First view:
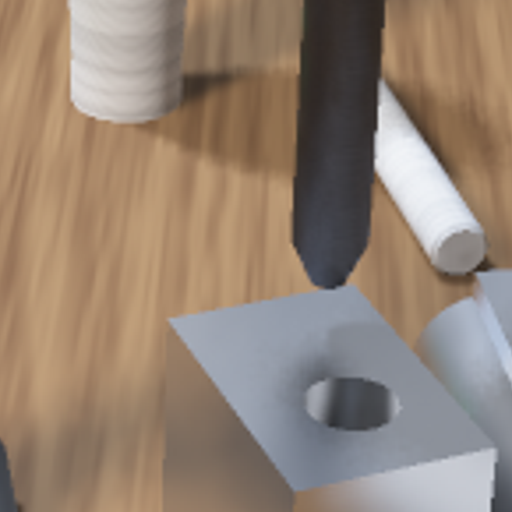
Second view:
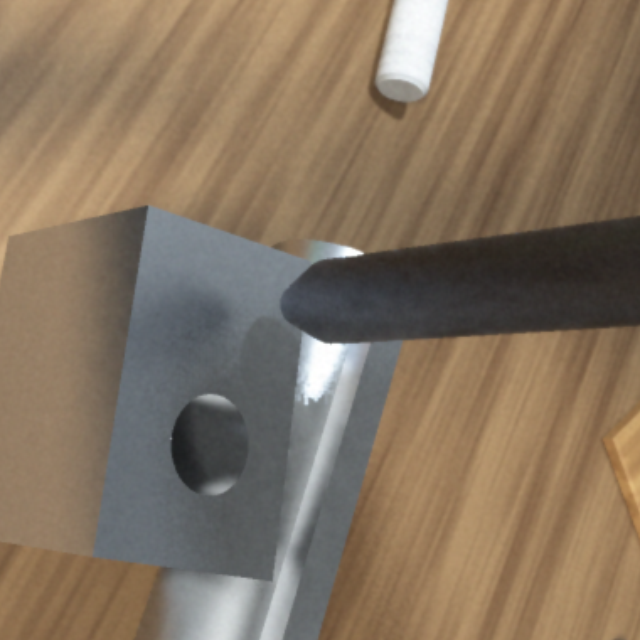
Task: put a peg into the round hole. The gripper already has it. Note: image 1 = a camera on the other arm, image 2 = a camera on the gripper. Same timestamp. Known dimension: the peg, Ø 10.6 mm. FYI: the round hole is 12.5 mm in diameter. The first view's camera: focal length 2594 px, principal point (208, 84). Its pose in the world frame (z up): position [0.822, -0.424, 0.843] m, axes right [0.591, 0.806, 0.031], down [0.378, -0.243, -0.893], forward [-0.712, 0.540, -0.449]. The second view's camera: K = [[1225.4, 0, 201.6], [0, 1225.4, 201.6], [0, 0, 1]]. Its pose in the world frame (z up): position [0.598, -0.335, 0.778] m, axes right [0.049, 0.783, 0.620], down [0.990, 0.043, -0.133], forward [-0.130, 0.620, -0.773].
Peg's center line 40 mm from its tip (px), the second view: (560, 278)
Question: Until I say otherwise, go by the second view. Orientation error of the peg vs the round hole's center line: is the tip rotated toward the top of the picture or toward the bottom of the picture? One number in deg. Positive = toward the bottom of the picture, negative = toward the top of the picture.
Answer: 0.0
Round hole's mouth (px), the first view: (351, 403)
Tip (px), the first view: (327, 279)
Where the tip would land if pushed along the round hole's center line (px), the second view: (257, 309)
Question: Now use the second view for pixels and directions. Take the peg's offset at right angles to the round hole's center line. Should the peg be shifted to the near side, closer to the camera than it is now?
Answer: Yes
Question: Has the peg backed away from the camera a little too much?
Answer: Yes
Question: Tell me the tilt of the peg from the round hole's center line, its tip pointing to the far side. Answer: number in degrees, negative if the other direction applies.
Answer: 0.0
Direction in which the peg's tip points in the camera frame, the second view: [-0.62, 0.13, 0.77]
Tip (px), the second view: (294, 305)
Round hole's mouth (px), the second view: (210, 444)
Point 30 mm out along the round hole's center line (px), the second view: (386, 450)
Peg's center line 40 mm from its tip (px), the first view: (343, 11)
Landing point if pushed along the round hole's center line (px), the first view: (324, 325)
